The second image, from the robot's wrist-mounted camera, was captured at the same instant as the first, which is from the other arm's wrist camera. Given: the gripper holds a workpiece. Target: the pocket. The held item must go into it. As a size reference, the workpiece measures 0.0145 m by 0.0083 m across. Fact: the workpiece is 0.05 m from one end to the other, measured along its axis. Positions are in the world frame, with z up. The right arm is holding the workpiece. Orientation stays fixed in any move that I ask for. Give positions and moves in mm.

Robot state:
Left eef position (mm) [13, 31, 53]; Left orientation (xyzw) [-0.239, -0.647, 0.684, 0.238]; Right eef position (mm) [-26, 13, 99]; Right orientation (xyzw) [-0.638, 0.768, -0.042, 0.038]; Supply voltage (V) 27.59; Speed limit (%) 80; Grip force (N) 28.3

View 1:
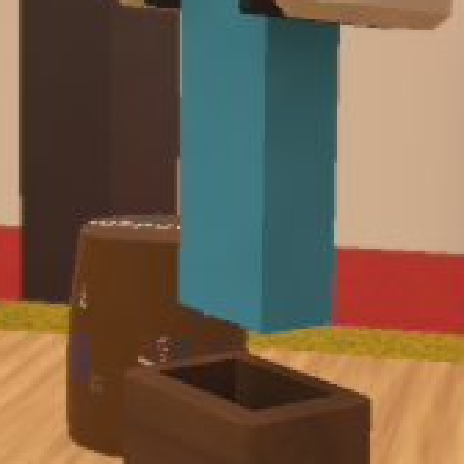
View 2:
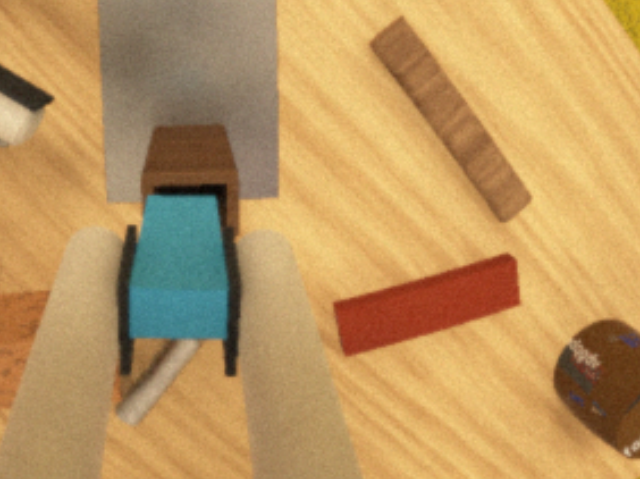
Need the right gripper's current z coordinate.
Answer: 99 mm

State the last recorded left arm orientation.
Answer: [-0.239, -0.647, 0.684, 0.238]

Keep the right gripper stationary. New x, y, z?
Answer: [-26, 13, 99]
